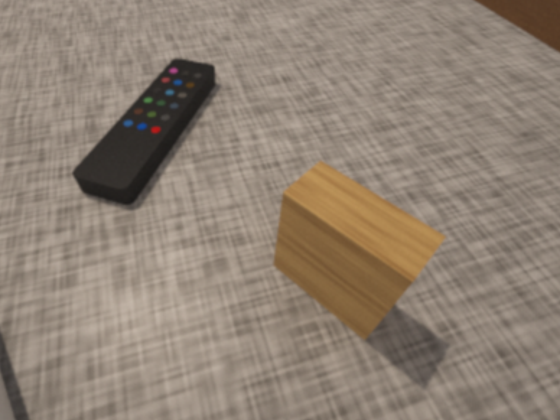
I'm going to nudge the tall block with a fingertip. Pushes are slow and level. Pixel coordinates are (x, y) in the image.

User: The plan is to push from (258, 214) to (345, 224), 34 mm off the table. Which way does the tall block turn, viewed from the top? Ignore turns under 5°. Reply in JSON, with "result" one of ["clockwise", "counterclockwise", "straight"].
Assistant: {"result": "clockwise"}
